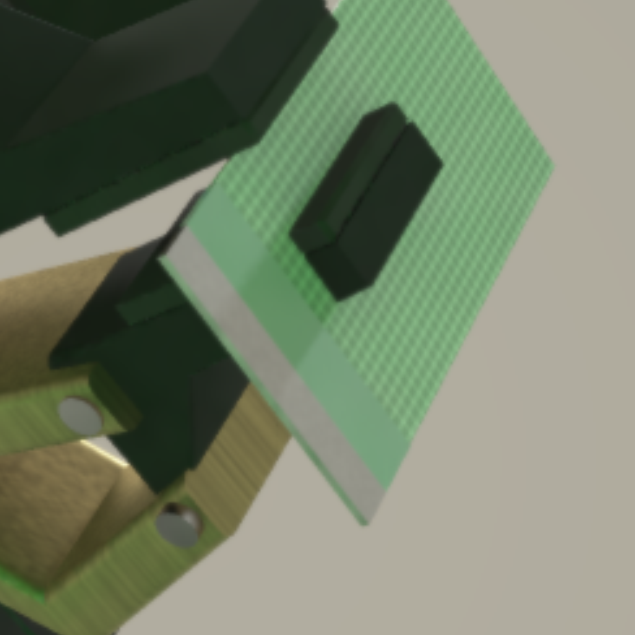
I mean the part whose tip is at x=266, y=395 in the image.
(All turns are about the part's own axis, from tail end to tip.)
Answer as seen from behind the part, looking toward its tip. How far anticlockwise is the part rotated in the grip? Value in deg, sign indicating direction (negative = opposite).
+2

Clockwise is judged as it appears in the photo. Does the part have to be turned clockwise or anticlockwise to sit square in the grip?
anticlockwise

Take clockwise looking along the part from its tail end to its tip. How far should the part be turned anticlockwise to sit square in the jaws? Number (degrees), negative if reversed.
-2

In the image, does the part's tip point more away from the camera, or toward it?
toward
